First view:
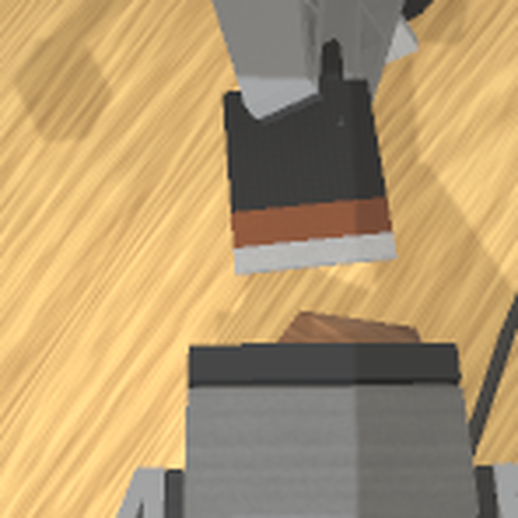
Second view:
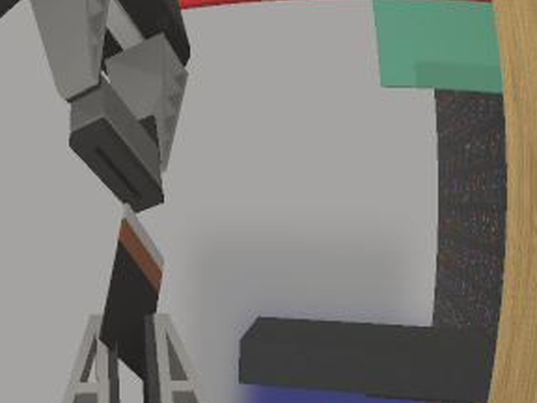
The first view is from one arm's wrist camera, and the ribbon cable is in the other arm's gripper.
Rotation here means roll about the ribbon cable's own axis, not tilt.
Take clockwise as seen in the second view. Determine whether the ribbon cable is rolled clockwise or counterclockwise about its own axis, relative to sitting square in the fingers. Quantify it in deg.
28° counterclockwise
